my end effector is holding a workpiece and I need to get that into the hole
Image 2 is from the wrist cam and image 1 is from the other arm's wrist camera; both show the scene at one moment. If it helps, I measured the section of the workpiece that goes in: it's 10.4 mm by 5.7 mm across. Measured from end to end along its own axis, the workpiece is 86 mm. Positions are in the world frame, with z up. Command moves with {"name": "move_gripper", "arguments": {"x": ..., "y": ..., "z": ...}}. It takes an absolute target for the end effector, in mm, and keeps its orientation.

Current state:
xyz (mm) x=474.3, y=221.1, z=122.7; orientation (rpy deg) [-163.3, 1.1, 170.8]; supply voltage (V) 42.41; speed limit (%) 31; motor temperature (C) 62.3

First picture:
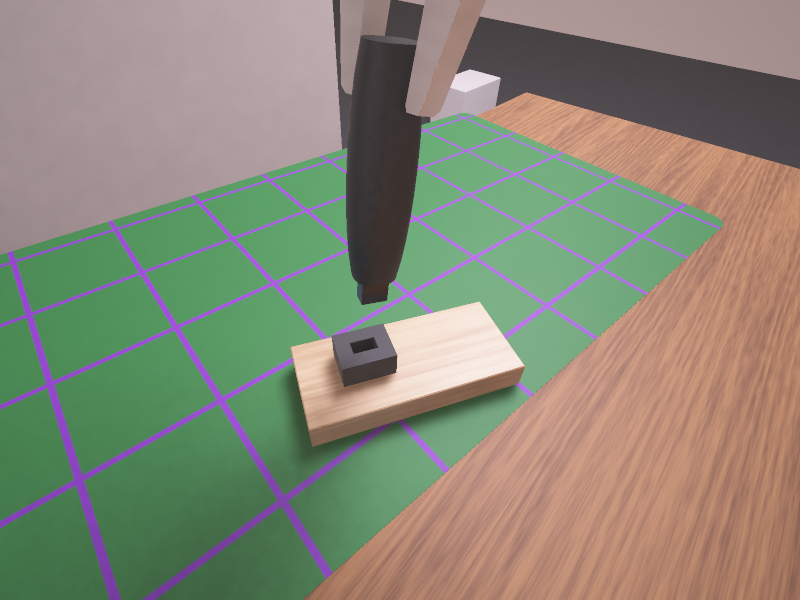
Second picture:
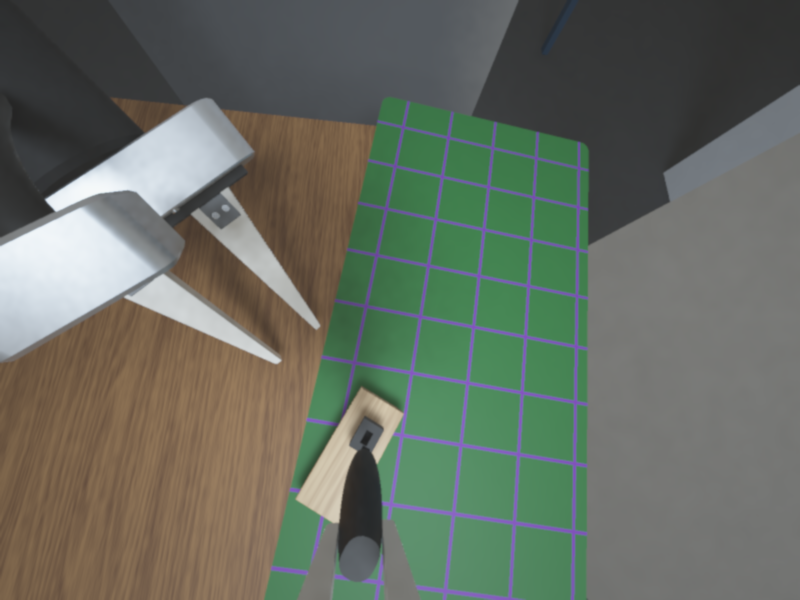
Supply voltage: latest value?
42.41 V
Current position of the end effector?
x=474.3, y=221.1, z=122.7
